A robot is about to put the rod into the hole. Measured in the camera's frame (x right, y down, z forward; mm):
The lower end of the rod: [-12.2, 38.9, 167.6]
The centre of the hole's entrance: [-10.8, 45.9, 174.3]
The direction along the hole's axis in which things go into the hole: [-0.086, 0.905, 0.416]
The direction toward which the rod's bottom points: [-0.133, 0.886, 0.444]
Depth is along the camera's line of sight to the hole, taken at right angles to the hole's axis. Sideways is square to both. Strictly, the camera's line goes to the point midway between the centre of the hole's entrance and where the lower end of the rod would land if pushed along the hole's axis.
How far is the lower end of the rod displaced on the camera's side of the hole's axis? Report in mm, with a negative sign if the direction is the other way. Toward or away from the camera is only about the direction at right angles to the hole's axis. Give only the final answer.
3.1
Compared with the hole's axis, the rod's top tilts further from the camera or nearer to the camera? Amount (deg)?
2 degrees nearer
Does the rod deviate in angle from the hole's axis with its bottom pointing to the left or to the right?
left
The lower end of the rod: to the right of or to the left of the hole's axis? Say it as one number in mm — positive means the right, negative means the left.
-2.3
